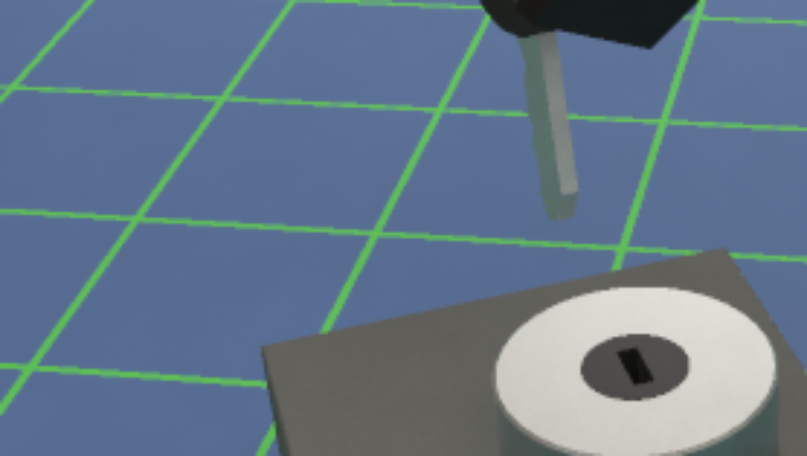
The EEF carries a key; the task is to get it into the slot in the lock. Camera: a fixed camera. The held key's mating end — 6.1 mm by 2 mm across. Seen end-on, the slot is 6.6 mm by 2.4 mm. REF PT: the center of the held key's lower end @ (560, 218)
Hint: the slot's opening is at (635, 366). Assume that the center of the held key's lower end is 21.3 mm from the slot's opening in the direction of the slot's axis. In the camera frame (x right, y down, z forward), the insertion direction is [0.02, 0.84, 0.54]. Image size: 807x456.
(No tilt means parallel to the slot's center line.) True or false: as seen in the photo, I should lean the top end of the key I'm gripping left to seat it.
False
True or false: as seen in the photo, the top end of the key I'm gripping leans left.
True
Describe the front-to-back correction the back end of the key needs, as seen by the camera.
Leaning toward the camera
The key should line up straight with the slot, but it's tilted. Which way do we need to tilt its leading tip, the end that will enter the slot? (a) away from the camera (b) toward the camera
a
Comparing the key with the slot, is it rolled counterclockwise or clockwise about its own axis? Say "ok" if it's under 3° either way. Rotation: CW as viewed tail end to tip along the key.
Counterclockwise
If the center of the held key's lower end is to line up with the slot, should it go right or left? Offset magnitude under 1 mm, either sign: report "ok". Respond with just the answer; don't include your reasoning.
Right
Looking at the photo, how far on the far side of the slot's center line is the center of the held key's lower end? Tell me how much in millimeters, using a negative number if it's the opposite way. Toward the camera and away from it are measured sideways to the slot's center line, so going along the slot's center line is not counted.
-2
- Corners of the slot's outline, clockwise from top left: (616, 352), (636, 347), (654, 381), (633, 386)
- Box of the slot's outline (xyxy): [616, 347, 654, 386]
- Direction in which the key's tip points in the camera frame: [0.12, 0.97, 0.21]
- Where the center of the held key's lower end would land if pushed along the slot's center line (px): (573, 381)
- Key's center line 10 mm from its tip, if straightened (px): (554, 134)
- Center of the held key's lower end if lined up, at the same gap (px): (626, 203)
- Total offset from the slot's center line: 7 mm
